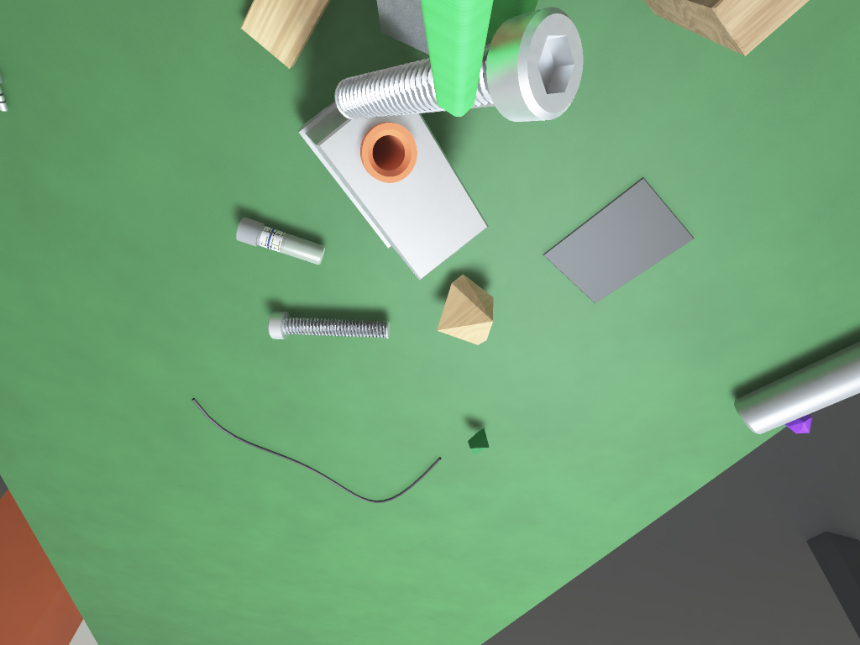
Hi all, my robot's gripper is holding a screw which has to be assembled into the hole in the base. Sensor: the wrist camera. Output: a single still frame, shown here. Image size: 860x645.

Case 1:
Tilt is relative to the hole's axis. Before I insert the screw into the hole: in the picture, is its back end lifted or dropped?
Lifted
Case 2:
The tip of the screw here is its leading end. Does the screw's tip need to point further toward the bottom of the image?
No
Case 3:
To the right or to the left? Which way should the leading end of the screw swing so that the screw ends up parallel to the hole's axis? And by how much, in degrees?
21 deg right
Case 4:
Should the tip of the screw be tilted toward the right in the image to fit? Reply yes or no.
yes
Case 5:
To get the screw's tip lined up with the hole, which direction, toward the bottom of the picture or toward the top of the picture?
Down
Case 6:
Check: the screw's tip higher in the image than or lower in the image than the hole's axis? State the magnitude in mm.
18.1 mm higher
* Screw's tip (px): x=350, y=99
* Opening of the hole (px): x=390, y=153
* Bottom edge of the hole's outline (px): x=390, y=171
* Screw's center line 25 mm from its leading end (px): x=395, y=91
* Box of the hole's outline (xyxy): [373, 135, 406, 171]
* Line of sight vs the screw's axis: 30 deg
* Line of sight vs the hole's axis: 14 deg
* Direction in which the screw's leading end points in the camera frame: [-0.61, -0.29, 0.74]
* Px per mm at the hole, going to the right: 2.6
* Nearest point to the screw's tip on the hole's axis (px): x=401, y=158
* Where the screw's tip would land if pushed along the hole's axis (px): x=343, y=98
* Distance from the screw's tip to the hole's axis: 24.0 mm
